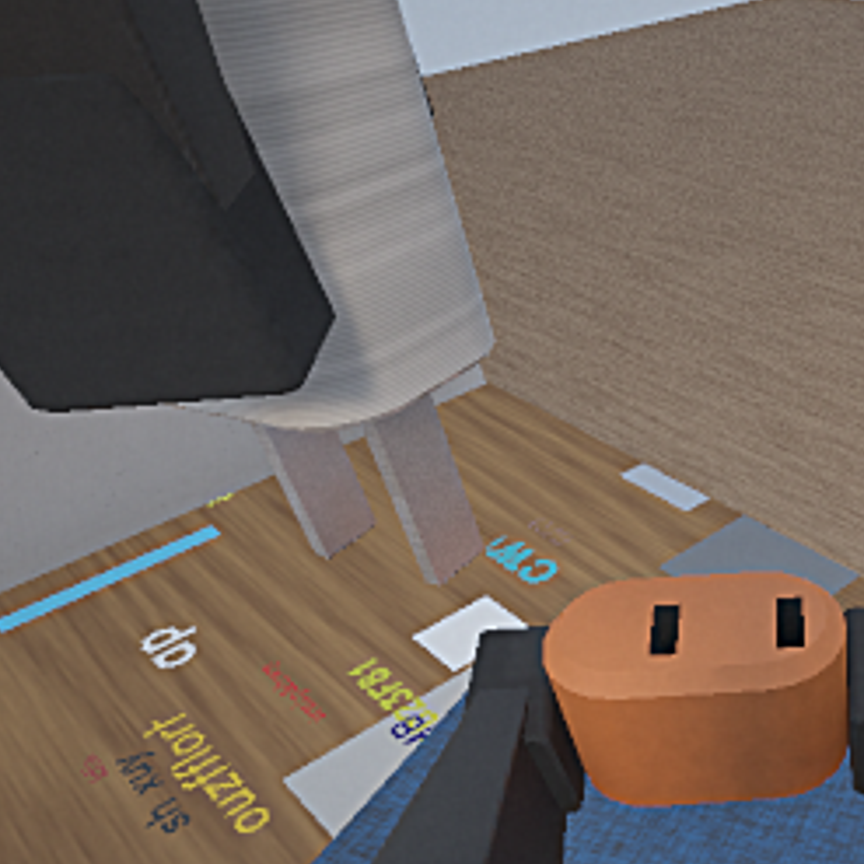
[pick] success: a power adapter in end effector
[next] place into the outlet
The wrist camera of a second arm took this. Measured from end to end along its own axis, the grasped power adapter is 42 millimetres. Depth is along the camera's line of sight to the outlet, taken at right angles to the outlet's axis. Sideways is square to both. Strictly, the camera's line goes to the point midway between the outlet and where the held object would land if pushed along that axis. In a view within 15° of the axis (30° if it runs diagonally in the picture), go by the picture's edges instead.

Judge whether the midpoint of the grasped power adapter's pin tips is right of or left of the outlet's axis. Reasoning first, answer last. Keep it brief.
Tip at [402, 554], outlet at [727, 625]
Gap along the axis ≈ 10.3 mm
Pushed straight in, it lands at [442, 637]
Its miss has a component of 275.2 px left
Scale that way ≈ 10.13 px/mm
Offset = 275.2 / 10.13 = 27.2 mm
Answer: Left
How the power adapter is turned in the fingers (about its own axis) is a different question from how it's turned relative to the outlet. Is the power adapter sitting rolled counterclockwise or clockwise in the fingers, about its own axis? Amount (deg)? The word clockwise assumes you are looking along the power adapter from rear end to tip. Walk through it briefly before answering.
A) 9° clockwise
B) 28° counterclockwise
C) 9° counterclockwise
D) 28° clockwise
Across its tip, its midline runs from [378, 573] to [424, 537]
Square in the fingers, that would run from [393, 574] to [410, 536]
So it's rolled about 28° clockwise
Answer: D
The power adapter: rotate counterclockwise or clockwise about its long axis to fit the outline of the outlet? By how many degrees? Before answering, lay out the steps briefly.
Across its tip, its midline runs from [378, 573] to [424, 537]
Matched to the outlet, that would run from [392, 574] to [411, 536]
So it's rolled about 25° clockwise
Answer: Counterclockwise, 25°
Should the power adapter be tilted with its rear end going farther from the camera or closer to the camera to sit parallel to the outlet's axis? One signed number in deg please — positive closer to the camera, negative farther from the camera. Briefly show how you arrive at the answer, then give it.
Tip at [402, 554]
10 mm back along its center line: [358, 453]
If it were straight, that would be at [354, 458]
The difference has a component of 4.2 px farther from the camera
At about 5.97 px/mm, that's 4.2 / 5.97 = 0.7 mm
Its rear end leans asin(0.7 / 10) = 4° that way, so its tip points closer to the camera
Answer: +4
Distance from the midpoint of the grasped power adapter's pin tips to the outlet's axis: 28.9 mm
